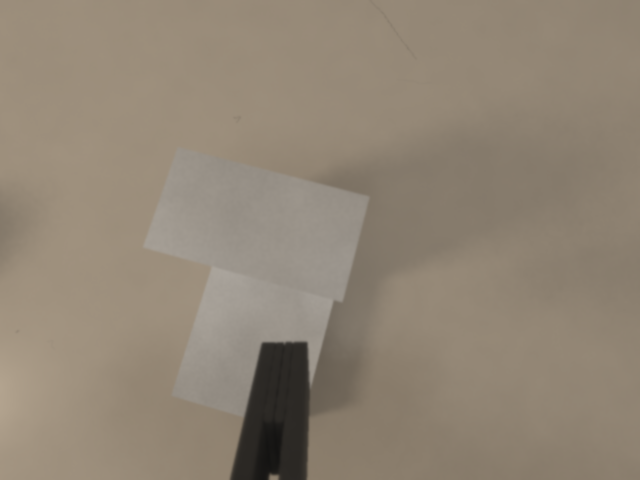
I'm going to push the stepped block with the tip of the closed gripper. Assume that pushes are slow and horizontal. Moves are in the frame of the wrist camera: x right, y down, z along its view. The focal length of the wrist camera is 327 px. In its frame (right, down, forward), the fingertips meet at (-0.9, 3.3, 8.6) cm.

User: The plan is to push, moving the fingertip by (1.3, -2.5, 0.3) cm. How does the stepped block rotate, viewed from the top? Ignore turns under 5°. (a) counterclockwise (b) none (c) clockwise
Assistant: a
